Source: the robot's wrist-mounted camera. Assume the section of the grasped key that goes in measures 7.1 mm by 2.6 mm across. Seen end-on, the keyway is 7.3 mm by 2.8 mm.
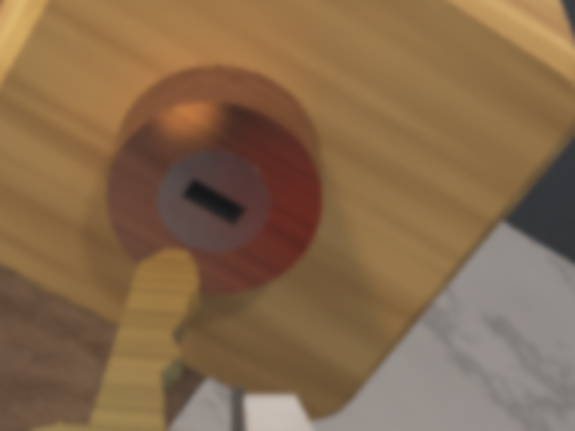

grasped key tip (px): (176, 259)
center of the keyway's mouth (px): (214, 202)
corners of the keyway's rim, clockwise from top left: (193, 177), (247, 208), (234, 226), (180, 196)
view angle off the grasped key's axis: 34°
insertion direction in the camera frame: [0.05, -0.58, 0.82]
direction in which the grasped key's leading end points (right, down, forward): [0.13, -0.61, 0.78]
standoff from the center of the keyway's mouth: 14.8 mm
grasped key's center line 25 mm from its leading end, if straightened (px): (160, 393)
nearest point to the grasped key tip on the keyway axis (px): (208, 267)
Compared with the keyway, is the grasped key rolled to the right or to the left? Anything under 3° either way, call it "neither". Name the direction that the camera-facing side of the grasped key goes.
left
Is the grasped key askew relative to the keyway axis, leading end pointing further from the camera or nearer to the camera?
nearer
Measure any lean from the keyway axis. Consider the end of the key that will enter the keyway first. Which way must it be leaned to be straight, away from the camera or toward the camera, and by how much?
Away from the camera, 3°
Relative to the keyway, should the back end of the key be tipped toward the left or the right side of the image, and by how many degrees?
Toward the right side, 5 degrees
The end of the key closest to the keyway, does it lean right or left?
It leans right.
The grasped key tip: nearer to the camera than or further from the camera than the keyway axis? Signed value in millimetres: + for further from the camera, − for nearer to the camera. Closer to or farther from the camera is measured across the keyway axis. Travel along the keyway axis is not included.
-0.5
